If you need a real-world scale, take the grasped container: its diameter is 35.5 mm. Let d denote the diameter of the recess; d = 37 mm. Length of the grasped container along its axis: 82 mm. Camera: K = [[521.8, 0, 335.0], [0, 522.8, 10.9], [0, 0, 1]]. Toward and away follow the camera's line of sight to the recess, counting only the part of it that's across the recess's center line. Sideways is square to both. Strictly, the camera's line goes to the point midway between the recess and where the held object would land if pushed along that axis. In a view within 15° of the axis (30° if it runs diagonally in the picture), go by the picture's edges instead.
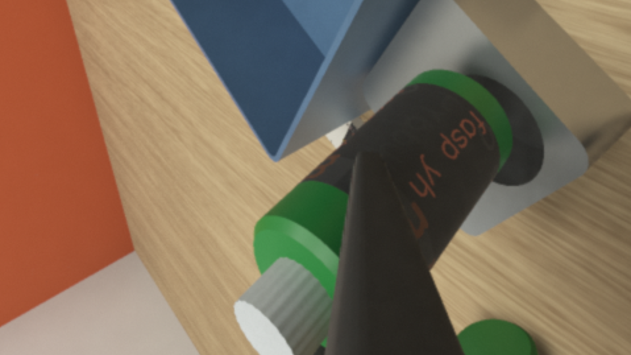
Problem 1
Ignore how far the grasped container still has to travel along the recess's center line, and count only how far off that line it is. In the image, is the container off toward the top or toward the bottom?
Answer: Top
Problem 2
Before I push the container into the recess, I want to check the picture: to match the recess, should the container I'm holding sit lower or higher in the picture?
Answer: lower
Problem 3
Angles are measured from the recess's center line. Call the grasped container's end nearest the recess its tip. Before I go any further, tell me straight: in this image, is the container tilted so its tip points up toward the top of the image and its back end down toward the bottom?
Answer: Yes
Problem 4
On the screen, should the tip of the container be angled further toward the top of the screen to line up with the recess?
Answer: No
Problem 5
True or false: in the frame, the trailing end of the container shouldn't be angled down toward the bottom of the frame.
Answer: True
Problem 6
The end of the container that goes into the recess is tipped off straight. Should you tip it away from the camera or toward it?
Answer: toward
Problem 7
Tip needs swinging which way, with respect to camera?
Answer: Toward the camera.
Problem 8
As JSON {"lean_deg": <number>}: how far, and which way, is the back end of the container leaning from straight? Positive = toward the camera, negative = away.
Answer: {"lean_deg": 4.0}
